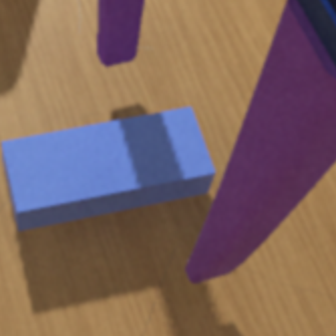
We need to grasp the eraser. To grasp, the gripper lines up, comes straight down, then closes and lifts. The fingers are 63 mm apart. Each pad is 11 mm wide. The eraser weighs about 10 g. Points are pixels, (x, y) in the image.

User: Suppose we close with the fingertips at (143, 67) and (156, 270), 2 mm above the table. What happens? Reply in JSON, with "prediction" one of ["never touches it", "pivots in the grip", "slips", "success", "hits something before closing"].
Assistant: {"prediction": "success"}
